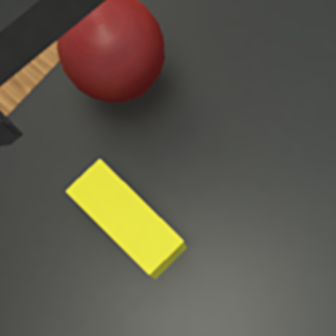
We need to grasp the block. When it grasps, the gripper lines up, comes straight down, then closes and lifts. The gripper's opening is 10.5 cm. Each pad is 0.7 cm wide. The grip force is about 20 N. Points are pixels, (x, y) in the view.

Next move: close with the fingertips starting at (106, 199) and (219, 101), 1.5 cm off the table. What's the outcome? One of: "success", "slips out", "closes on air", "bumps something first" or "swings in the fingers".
bumps something first
